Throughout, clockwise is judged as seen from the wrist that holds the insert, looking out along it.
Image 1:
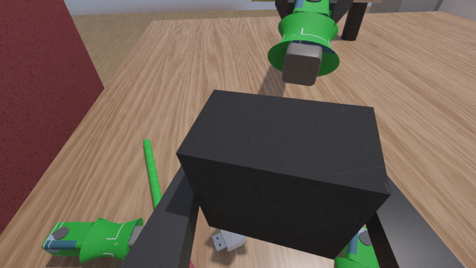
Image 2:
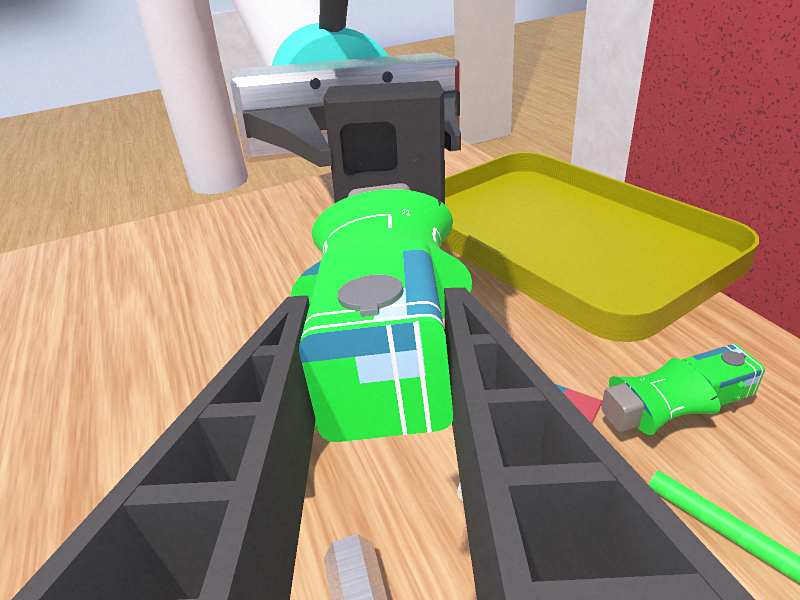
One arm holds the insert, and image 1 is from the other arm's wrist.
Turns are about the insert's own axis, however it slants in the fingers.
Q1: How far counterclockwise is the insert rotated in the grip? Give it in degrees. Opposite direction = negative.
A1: 4
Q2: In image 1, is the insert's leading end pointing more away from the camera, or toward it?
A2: toward
